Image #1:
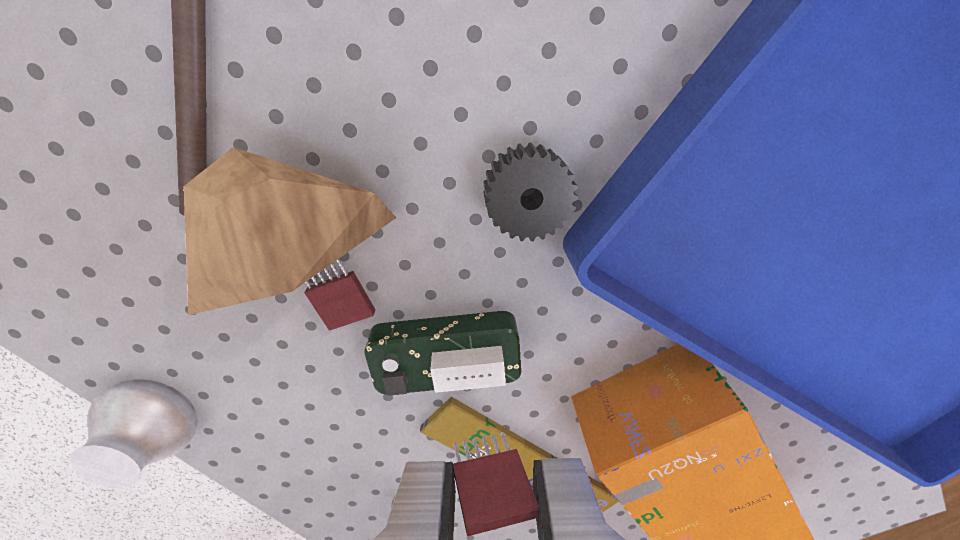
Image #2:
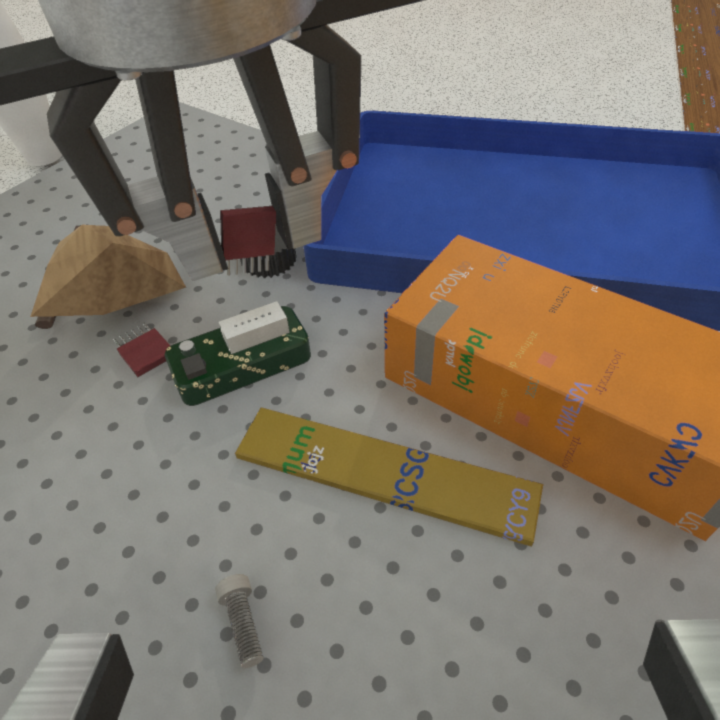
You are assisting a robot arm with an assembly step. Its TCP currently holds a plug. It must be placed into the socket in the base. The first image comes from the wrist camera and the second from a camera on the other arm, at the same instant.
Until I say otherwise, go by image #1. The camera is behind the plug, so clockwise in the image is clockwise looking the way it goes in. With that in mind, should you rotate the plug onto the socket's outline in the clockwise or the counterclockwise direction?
Rotate it in the counterclockwise direction.
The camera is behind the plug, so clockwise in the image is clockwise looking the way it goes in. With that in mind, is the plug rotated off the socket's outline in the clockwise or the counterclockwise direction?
It's rotated off in the clockwise direction.
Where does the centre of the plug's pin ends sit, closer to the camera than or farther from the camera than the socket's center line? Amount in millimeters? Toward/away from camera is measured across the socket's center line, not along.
1.0 mm farther
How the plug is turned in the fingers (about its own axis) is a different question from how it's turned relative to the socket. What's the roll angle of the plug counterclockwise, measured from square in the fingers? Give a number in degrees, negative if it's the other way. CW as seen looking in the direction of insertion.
0.1
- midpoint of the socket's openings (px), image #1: [468, 377]
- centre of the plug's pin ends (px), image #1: [478, 438]
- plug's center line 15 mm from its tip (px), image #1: [494, 490]
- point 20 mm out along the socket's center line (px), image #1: [470, 430]
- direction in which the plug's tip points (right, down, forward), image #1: [-0.23, -0.44, 0.87]
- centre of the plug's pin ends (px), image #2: [248, 272]
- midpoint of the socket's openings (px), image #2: [252, 319]
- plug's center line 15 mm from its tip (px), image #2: [248, 232]
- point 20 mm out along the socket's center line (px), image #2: [241, 276]
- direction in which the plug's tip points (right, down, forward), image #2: [-0.14, 0.71, 0.69]
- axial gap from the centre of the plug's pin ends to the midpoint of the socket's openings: 21.9 mm
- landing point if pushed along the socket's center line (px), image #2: [259, 319]
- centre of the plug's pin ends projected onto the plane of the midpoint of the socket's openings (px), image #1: [476, 379]
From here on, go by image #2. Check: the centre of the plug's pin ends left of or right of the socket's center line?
right
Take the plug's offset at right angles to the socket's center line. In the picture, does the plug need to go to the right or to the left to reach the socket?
It needs to go to the left.
